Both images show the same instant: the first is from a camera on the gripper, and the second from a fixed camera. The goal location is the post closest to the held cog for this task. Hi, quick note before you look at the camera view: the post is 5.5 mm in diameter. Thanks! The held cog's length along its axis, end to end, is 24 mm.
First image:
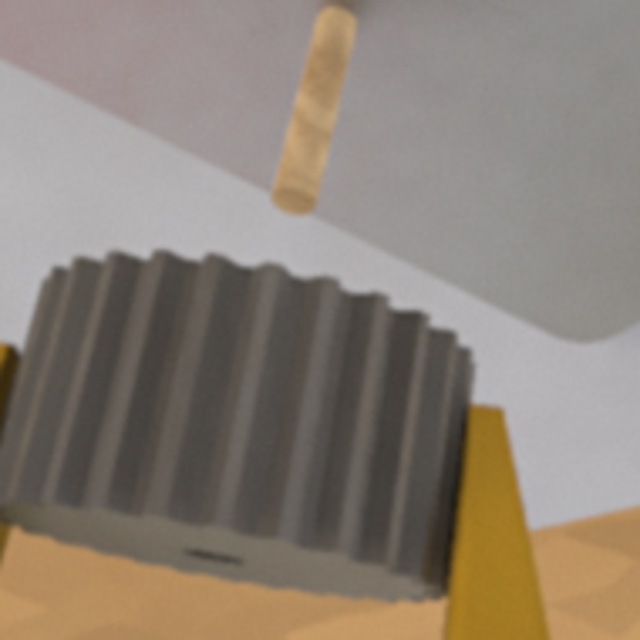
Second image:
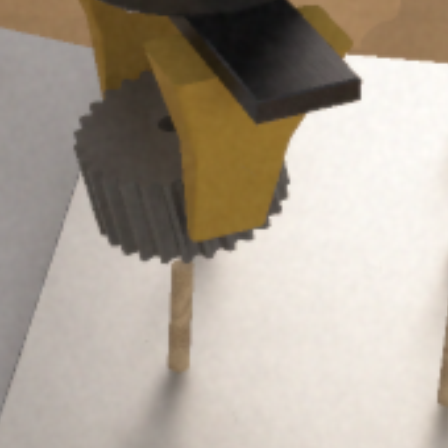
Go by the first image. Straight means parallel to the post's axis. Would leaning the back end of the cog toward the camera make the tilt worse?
No
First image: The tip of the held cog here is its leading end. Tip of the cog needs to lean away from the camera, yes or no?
Yes
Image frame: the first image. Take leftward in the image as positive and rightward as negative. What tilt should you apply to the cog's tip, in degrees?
-2°
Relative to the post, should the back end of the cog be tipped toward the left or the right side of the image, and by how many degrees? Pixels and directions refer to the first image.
Toward the left side, 2 degrees
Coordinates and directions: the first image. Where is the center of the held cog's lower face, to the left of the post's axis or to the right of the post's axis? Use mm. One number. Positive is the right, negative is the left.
-0.3
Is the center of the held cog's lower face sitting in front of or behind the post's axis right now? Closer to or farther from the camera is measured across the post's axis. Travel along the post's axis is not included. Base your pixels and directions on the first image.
In front
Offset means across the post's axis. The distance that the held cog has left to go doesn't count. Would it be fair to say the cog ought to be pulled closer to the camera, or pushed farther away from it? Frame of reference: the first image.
pushed
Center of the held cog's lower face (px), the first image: (258,333)
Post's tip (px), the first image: (293,200)
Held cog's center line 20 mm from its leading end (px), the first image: (221,520)
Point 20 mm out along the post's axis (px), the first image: (259,341)
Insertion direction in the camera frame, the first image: [0.17, -0.76, 0.63]
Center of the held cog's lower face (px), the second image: (191,198)
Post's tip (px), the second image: (183,265)
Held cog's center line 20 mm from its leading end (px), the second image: (174,134)
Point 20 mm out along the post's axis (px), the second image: (186,198)
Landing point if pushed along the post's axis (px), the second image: (188,264)
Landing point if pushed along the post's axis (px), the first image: (292,193)
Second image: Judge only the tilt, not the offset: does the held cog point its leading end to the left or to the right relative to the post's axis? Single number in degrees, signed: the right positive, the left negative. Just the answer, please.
14
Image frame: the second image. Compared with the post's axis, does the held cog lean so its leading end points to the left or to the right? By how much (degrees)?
Right, 14°
